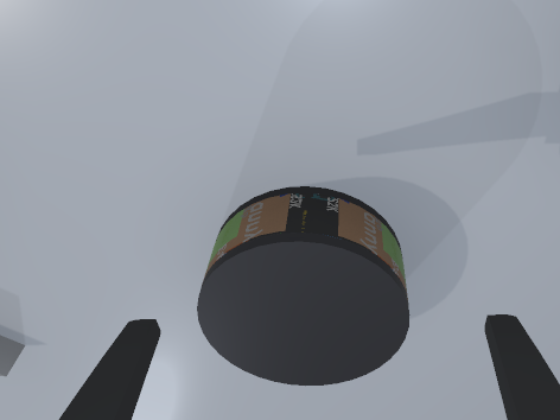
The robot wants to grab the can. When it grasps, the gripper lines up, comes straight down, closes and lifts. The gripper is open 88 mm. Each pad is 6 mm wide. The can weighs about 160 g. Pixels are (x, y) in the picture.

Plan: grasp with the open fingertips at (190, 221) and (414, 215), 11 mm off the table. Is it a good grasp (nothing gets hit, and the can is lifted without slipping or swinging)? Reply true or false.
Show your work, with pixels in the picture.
Way in: clear.
The fingers overlap it by 24 mm from their tips.
They meet a corner or a slope.
That's too steep for friction to hold.
Answer: false
